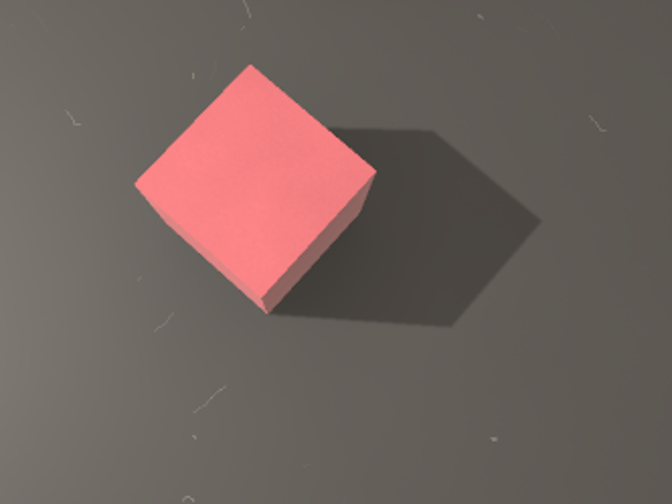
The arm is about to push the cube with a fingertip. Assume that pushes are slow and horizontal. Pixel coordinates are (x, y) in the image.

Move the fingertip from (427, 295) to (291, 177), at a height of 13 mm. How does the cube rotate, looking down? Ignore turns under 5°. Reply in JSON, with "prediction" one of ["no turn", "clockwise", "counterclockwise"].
{"prediction": "counterclockwise"}
